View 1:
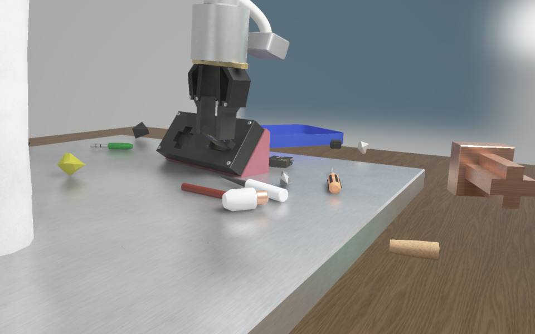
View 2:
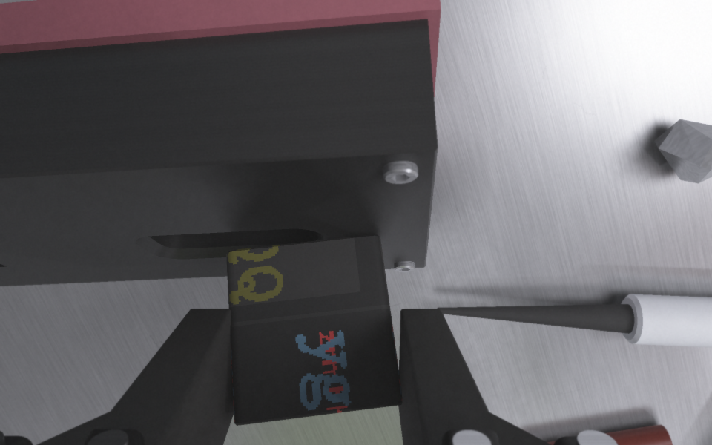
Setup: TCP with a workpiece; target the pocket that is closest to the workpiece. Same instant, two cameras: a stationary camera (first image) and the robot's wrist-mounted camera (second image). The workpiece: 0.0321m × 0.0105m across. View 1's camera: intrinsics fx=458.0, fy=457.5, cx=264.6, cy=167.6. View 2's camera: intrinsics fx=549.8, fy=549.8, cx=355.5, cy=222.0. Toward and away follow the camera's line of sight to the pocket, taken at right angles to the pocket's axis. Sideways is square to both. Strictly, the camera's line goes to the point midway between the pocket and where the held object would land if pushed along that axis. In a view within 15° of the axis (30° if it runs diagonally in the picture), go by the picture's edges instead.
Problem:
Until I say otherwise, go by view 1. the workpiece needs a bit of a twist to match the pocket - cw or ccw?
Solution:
ccw
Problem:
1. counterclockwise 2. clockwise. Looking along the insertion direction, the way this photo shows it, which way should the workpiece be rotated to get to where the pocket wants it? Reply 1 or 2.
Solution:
1
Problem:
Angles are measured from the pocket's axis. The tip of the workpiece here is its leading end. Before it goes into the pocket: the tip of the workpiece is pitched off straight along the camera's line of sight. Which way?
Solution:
Away from the lens
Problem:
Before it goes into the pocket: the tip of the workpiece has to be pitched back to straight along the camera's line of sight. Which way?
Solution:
Toward the lens
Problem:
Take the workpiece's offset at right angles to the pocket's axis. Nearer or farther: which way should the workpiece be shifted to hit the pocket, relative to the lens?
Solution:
Farther
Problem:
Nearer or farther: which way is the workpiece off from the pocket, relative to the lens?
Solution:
Nearer
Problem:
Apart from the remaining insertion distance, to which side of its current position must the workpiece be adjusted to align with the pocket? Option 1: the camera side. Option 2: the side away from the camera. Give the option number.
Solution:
2
